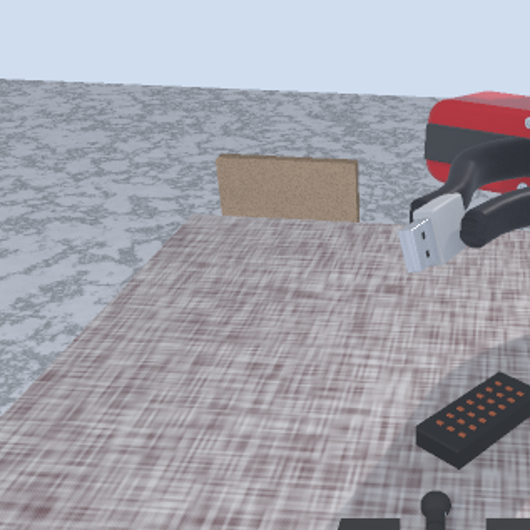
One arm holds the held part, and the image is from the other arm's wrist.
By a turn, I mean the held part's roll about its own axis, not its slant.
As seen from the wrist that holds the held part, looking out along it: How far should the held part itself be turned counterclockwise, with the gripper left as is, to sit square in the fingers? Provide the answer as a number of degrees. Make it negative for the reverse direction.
16
